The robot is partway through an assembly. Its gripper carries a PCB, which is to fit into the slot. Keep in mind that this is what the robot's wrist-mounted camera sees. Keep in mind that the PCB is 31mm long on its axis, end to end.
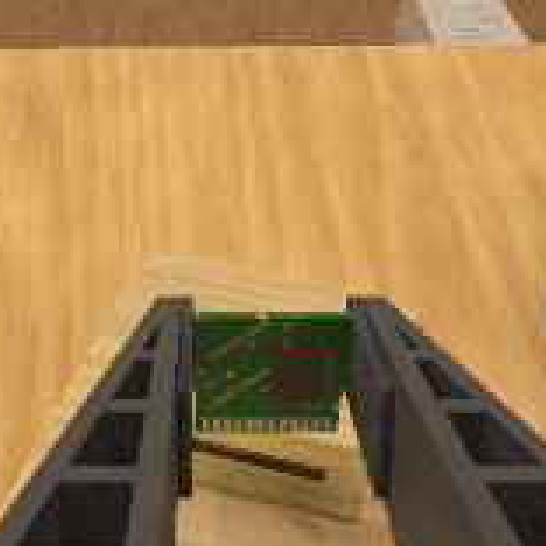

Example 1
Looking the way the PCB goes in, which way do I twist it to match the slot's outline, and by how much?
Clockwise, 17°
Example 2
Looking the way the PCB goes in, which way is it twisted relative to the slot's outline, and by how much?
Counterclockwise, 17°
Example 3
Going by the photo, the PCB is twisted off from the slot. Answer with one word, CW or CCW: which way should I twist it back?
CW
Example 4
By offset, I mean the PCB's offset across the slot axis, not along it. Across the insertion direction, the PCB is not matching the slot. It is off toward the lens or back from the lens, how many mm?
Back from the lens, 1.5 mm.
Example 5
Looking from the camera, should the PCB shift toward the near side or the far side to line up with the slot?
Near side
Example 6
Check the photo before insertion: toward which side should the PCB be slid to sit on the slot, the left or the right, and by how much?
The left, 1.5 mm
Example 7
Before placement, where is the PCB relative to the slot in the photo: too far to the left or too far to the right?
It's too far to the right.
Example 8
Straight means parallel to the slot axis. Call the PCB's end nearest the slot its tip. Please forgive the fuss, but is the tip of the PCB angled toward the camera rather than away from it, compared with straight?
No
